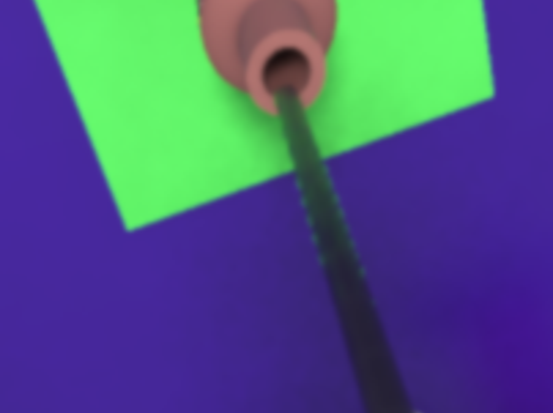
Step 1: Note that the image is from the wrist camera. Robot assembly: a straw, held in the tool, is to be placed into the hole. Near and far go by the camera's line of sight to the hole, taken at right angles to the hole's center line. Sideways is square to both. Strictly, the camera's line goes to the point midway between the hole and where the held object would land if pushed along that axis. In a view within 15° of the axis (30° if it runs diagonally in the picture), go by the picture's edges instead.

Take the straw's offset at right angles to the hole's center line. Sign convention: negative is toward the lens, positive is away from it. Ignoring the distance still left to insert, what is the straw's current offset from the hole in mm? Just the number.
0.9
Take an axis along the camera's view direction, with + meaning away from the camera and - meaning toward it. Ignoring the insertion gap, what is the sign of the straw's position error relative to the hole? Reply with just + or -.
+
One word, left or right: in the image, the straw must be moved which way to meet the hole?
right
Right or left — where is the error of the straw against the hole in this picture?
Left
